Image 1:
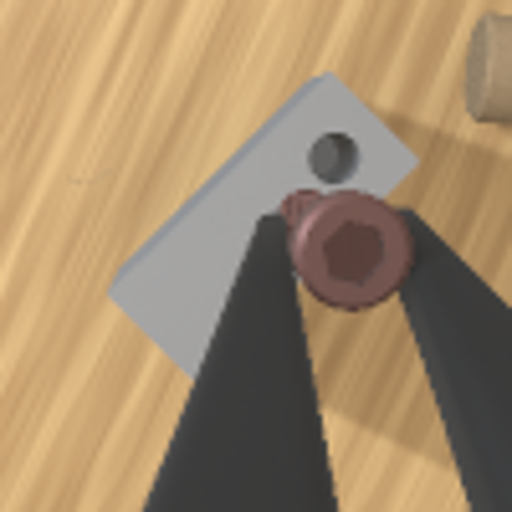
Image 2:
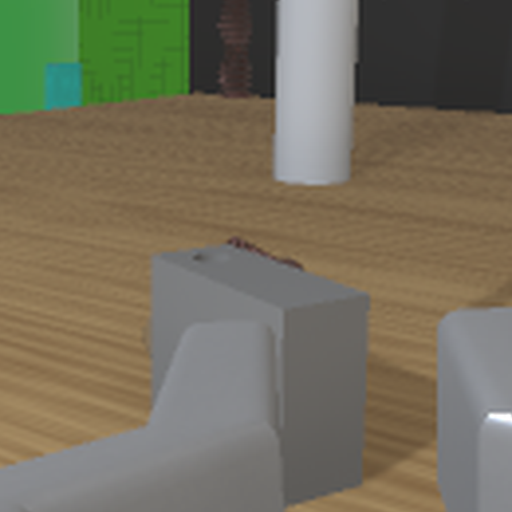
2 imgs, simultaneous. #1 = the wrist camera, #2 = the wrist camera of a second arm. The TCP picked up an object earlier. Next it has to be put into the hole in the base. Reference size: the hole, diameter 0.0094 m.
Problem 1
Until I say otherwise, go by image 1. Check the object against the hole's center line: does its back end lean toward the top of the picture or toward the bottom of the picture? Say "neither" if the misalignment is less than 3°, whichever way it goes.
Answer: neither
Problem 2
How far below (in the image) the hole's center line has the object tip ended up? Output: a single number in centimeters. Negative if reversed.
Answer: +0.71
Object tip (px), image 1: (304, 214)
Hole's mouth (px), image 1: (334, 158)
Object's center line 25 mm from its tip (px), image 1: (322, 228)
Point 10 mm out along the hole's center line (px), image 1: (341, 160)
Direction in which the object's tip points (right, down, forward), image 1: [0.10, 0.10, 0.99]
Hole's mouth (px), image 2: (212, 257)
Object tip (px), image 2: (235, 96)
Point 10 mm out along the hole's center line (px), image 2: (212, 217)
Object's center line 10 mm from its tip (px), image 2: (235, 51)
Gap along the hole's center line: 3.99 cm
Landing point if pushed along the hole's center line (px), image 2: (233, 268)
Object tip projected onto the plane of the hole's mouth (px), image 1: (284, 199)
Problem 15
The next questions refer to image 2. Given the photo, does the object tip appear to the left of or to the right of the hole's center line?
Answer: Right
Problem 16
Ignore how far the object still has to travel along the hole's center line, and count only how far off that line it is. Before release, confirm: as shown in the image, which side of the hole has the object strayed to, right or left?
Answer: Right
